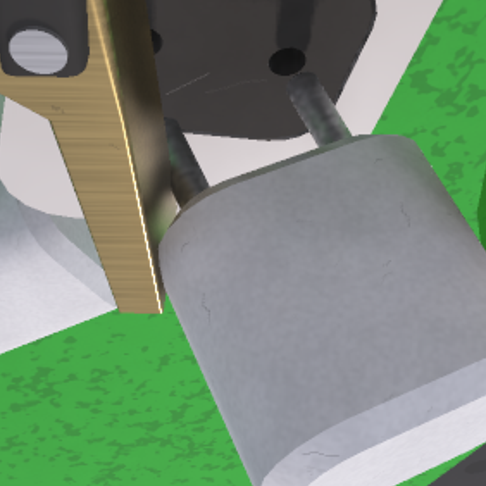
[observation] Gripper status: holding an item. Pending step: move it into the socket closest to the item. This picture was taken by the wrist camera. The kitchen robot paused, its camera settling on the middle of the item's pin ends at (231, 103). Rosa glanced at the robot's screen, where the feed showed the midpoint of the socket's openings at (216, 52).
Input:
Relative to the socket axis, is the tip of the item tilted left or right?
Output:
Left

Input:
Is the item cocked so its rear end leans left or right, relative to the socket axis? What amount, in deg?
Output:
Right, 14°

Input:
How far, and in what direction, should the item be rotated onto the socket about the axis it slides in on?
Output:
18 degrees clockwise

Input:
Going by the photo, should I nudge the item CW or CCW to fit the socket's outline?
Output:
Nudge it 18° CW.

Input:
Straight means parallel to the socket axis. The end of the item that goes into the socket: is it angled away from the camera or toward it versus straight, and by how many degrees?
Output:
Toward the camera, 6°

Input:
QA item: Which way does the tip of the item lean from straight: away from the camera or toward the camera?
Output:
The tip leans 6° toward the camera.

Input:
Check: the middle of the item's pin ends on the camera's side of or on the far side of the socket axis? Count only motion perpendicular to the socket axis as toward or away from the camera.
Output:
Far side

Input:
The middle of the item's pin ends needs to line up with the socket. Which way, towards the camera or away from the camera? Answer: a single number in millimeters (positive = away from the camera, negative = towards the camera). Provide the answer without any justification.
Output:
-3.8
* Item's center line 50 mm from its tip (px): (416, 447)
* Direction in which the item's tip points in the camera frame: [-0.44, -0.78, 0.44]
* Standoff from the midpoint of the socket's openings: 5.5 mm
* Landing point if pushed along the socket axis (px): (225, 73)
